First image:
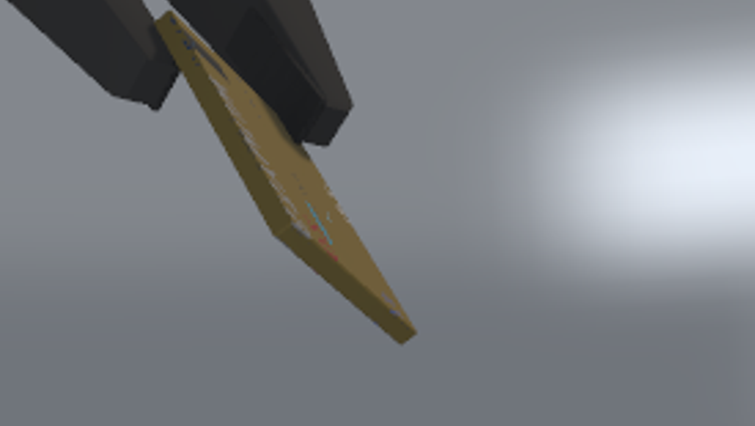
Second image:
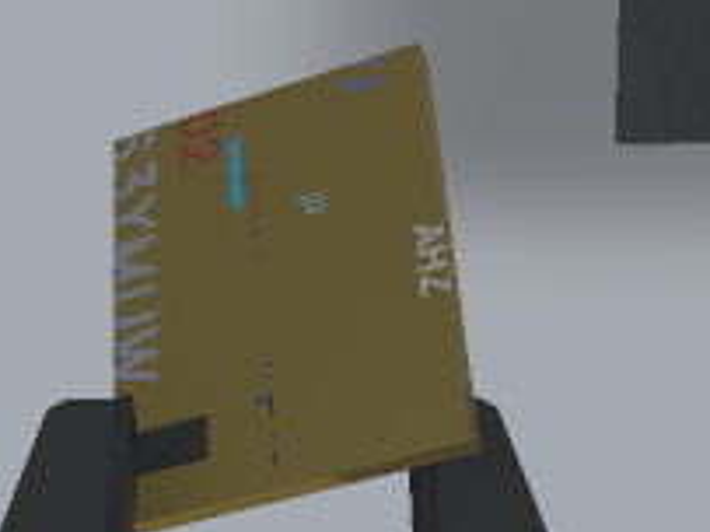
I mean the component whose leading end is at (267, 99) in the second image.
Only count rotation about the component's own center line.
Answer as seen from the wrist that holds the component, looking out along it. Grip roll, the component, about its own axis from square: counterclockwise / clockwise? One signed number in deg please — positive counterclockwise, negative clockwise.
+23.2
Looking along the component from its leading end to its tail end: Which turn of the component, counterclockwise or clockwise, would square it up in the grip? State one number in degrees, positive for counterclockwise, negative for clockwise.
+23.2
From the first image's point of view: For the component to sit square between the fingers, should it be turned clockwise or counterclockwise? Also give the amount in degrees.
23.2° counterclockwise
